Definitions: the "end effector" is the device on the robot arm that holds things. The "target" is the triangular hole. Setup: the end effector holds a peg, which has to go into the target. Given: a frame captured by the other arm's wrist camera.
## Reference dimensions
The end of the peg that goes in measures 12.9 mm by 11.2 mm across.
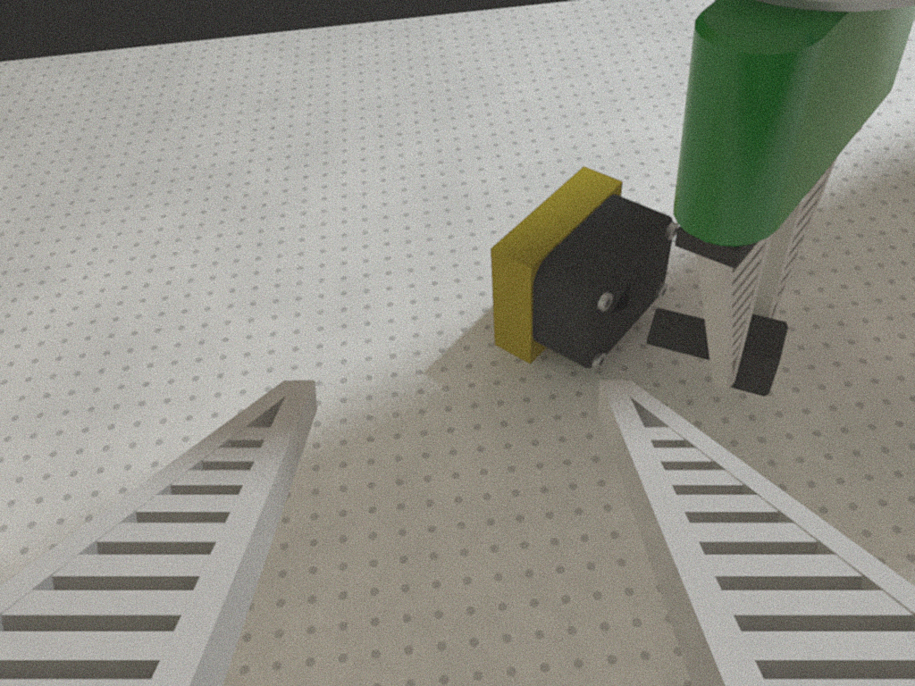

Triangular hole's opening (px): [623, 299]
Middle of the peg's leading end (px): [651, 328]
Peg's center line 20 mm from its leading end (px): [712, 343]
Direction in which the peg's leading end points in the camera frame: [-0.91, -0.26, 0.33]
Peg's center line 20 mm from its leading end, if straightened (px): [706, 354]
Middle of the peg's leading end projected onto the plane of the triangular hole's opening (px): [618, 312]

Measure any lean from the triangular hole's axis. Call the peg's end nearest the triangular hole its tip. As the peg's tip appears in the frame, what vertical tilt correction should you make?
Tip tilted up

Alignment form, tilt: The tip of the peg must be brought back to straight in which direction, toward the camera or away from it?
The tip must be brought back 9.5° away from the camera.
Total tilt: 15.0 deg
